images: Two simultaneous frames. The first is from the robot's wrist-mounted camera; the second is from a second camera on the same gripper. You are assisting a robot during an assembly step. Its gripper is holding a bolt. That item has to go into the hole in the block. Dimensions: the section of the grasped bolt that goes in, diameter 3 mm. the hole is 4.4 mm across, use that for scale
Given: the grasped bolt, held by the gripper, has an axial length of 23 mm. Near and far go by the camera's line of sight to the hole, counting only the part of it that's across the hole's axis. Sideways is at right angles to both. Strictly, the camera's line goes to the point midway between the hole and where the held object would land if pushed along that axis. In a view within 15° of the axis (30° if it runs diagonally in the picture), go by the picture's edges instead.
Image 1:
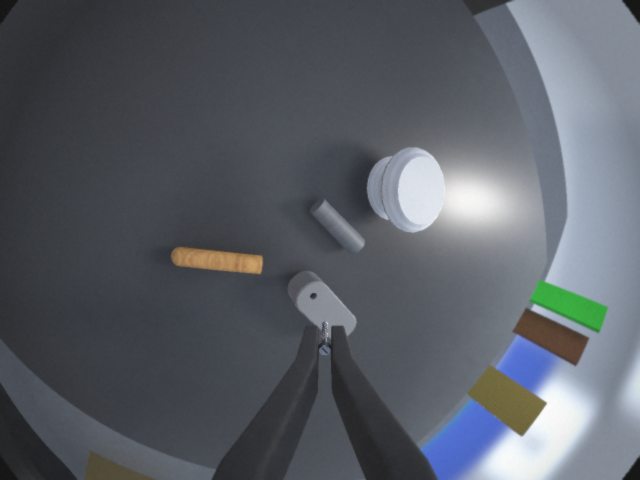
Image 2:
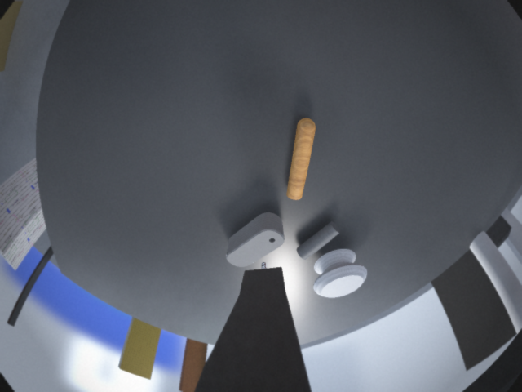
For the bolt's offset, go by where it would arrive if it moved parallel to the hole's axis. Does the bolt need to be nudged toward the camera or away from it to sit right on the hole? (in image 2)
Away from it

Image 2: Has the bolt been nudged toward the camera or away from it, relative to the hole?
Toward it

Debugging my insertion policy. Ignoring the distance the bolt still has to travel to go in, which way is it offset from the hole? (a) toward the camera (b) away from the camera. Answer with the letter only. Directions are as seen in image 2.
a

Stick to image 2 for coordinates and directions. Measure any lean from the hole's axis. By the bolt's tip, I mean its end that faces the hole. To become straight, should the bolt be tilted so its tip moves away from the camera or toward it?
It should be tilted so its tip moves toward the camera.

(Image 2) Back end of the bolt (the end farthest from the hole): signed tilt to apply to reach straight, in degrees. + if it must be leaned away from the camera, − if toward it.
22.4°

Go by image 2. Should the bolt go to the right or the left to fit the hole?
It should go to the right.
